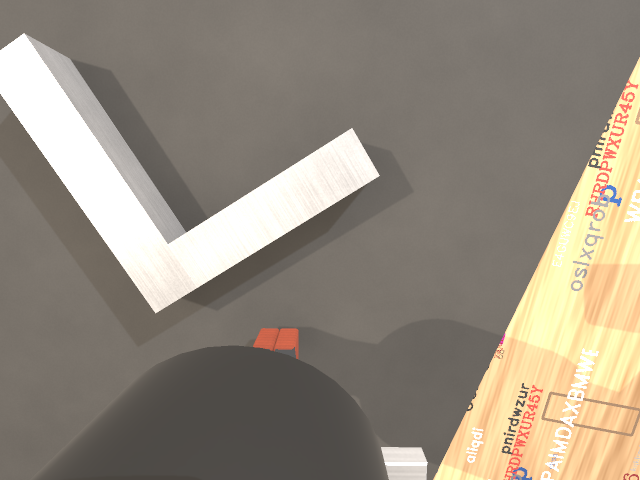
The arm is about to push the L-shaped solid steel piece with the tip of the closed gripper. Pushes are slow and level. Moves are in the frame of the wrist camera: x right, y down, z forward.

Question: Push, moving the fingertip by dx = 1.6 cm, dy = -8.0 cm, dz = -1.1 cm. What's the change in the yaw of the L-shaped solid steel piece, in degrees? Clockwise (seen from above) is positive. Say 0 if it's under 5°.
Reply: -19

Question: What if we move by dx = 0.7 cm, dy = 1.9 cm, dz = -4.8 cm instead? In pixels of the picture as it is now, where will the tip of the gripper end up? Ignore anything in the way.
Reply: [281, 443]

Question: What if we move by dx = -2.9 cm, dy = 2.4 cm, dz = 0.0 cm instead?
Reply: [222, 391]
